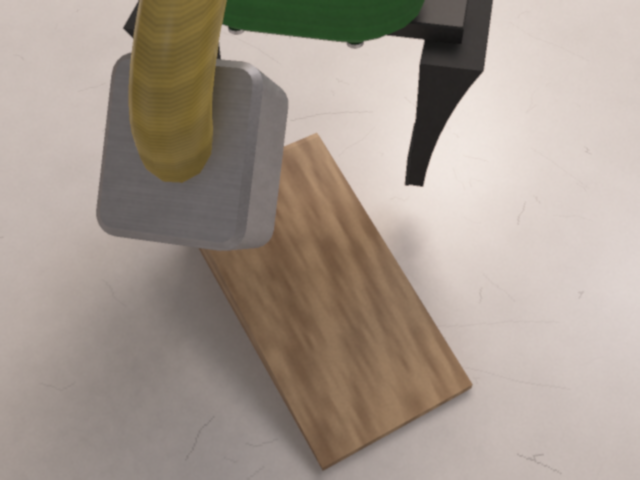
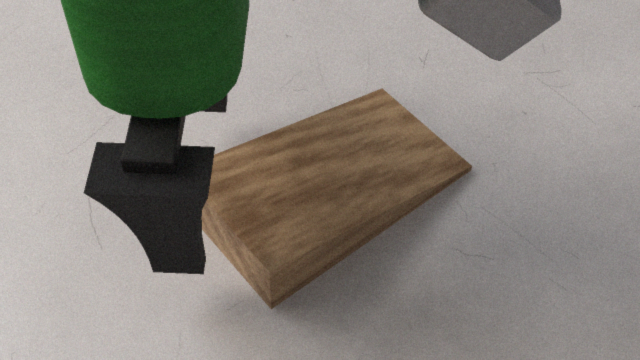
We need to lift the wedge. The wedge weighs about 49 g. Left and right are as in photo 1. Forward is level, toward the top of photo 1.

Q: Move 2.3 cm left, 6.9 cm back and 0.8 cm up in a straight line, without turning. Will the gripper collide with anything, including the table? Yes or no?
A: Yes
